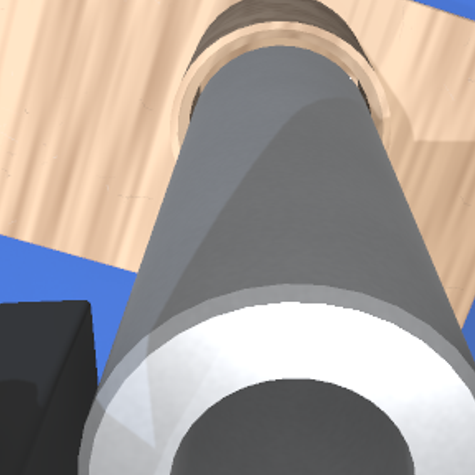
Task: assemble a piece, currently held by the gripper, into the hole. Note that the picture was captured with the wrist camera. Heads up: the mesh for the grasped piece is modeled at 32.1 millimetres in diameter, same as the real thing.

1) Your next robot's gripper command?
It's lined up and straight, so push it straight in.
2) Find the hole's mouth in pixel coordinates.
[280, 131]
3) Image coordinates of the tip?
[281, 133]
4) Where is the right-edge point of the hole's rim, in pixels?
[372, 127]
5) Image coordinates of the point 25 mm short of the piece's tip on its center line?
[282, 178]
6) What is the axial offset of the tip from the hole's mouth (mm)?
1.5
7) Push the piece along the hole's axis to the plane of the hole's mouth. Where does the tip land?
[281, 131]
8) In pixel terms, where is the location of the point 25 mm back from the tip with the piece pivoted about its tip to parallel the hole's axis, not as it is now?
[282, 178]
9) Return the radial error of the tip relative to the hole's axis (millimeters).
0.1
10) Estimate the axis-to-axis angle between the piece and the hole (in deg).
0
